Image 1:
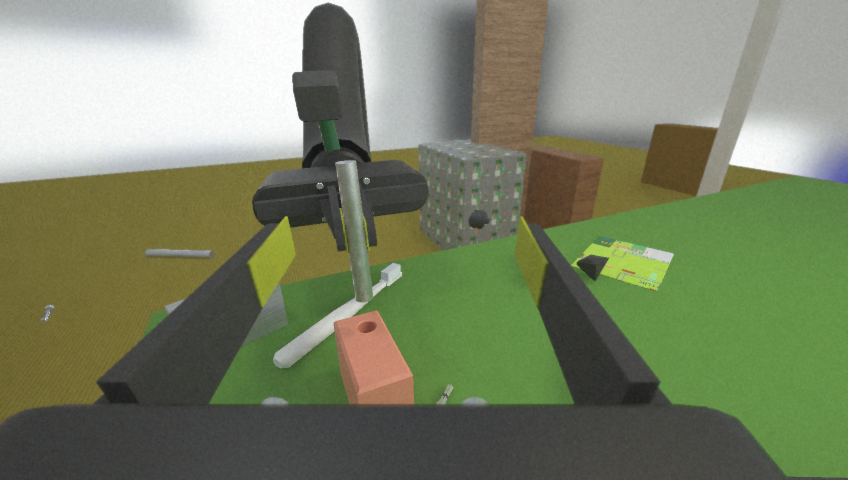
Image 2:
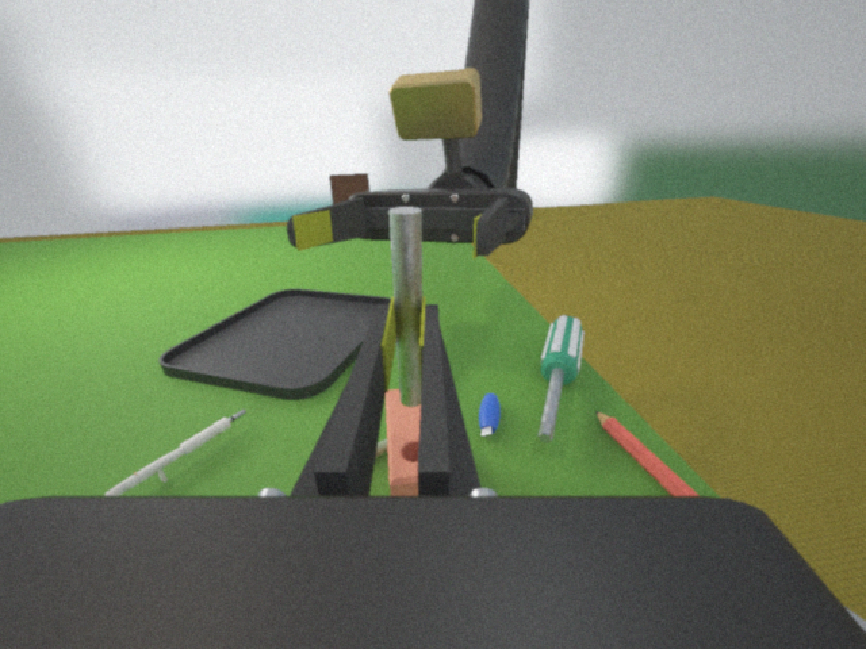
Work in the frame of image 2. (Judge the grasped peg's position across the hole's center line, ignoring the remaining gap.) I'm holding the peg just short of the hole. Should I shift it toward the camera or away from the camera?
I should shift it toward the camera.

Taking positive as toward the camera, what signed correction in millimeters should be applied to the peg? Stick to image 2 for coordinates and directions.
+5 mm

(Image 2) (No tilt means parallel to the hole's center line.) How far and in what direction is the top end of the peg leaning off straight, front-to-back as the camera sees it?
3° toward the camera
